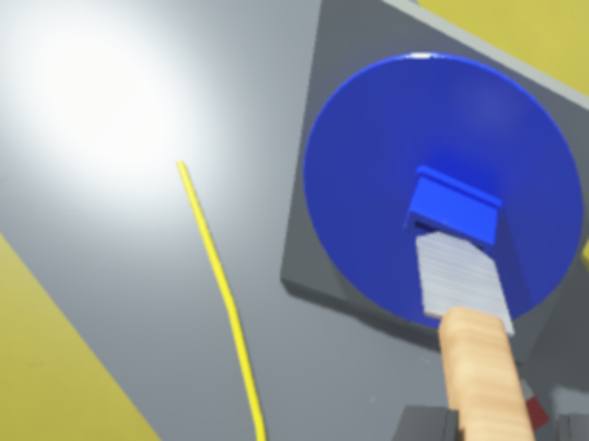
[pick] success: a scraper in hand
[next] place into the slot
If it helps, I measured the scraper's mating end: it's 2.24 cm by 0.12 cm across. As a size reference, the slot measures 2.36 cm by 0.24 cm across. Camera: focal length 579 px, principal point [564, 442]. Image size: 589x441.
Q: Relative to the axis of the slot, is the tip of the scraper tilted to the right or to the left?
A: left

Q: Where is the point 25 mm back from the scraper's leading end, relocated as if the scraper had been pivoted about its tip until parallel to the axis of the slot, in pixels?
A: [443, 281]

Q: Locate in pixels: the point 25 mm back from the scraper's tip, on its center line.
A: [462, 283]

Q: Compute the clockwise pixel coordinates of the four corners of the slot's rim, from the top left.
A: [415, 219], [483, 248], [481, 254], [413, 226]

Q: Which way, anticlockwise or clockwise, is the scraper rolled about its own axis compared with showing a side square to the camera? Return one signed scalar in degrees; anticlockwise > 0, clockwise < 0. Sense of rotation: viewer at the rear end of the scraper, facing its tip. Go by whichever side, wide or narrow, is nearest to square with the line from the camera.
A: -29

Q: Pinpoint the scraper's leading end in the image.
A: [453, 238]

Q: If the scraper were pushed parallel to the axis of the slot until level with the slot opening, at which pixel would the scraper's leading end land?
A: [460, 203]

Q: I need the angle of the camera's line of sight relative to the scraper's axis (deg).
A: 27

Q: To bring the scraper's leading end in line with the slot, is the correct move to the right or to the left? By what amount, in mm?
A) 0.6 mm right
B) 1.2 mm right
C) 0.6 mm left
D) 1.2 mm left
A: D

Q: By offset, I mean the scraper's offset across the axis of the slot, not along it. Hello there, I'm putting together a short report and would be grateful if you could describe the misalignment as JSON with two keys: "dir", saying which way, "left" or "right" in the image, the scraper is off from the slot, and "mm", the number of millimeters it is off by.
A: {"dir": "right", "mm": 1.2}

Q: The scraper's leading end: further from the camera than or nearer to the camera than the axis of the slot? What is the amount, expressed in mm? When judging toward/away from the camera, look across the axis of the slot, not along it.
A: 12.5 mm nearer

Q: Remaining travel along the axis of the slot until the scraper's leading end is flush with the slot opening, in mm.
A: 24.8 mm

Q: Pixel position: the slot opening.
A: [449, 237]
